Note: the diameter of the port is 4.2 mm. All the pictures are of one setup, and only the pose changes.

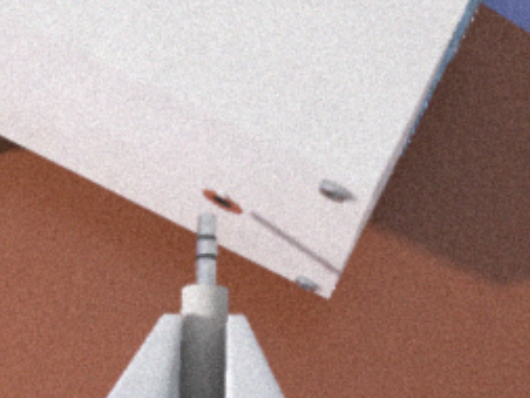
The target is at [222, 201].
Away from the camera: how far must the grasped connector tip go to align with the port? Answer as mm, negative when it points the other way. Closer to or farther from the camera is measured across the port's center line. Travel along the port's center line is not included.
+6.2
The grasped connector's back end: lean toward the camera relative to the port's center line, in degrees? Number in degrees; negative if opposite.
+6.9
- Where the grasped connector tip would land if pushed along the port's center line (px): [221, 190]
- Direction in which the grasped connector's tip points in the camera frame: [0.01, -0.93, 0.37]

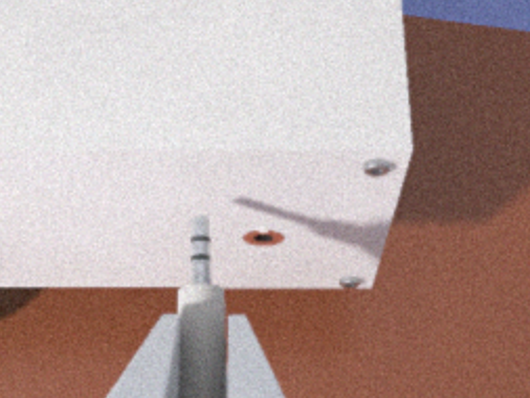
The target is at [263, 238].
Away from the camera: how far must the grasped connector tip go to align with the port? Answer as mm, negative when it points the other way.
+23.6
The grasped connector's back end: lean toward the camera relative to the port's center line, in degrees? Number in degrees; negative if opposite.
-0.7
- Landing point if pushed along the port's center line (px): [200, 187]
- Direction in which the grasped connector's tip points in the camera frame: [-0.04, -0.90, 0.42]

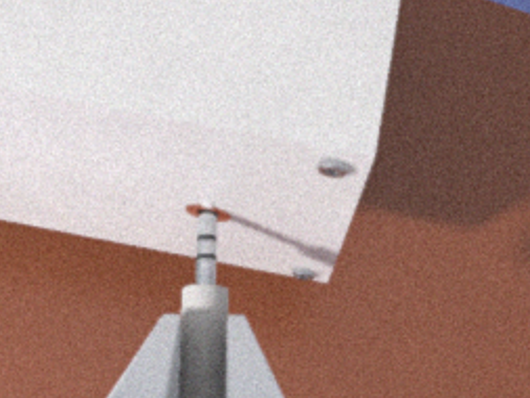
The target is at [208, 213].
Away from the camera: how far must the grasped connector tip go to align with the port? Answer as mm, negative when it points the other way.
+3.4
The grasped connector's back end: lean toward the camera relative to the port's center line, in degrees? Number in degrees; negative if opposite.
+1.5
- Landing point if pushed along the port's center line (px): [209, 207]
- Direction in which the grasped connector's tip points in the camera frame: [0.01, -0.93, 0.37]

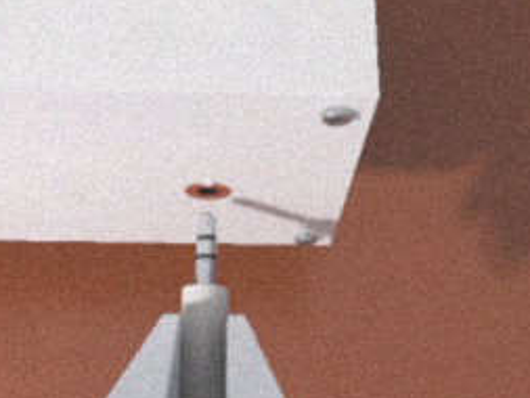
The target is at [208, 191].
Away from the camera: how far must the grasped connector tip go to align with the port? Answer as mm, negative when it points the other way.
0.0
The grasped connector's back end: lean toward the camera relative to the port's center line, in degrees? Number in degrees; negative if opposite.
0.0
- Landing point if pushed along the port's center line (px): [208, 191]
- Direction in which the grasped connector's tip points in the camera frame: [0.01, -0.93, 0.37]

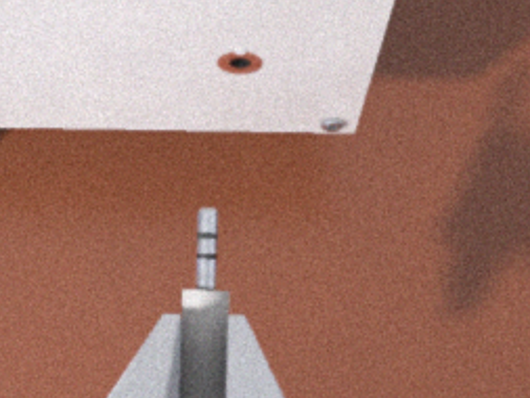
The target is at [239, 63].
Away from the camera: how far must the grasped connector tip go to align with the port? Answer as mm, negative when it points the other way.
+2.3
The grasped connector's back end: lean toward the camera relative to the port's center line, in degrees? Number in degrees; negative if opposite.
-15.8
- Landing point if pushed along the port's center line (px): [212, 56]
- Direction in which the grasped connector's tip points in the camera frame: [0.03, -0.99, 0.10]

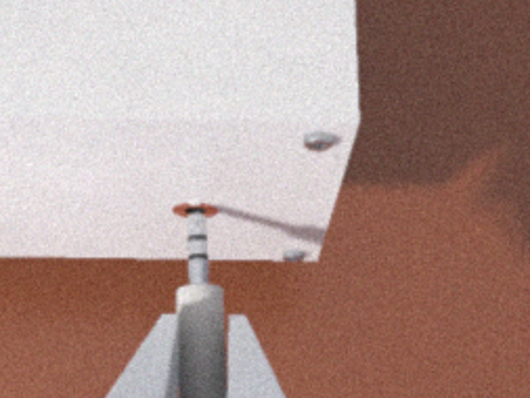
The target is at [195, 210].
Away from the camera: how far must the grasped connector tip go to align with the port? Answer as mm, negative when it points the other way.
+4.2
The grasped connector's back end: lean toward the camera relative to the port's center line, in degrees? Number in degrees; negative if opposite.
+0.4
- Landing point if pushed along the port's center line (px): [196, 202]
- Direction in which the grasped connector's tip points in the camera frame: [-0.06, -0.93, 0.37]

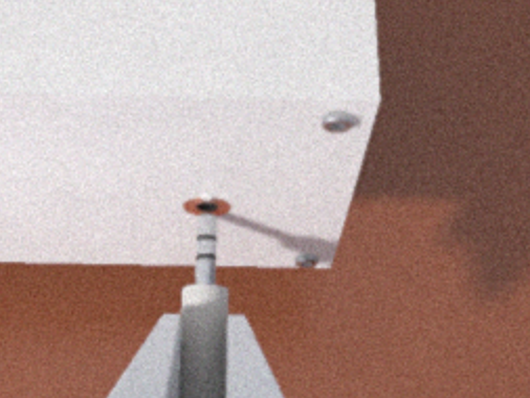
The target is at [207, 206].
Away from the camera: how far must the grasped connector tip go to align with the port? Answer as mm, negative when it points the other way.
-1.3
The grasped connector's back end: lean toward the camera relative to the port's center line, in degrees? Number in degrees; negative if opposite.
-3.5
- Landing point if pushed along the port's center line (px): [207, 209]
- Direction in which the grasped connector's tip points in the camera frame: [0.01, -0.93, 0.37]

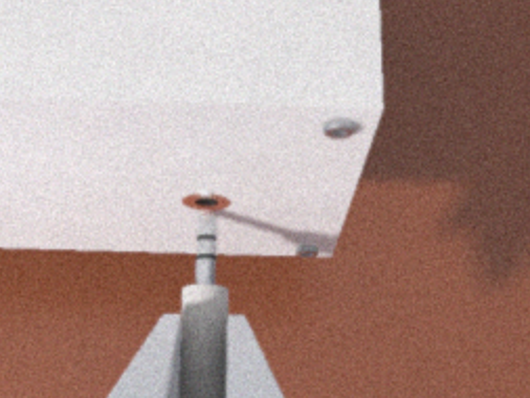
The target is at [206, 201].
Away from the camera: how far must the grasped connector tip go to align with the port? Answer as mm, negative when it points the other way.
-3.7
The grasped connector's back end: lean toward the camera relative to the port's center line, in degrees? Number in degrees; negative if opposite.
+0.1
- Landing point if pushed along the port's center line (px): [207, 209]
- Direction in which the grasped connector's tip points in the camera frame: [0.01, -0.93, 0.37]
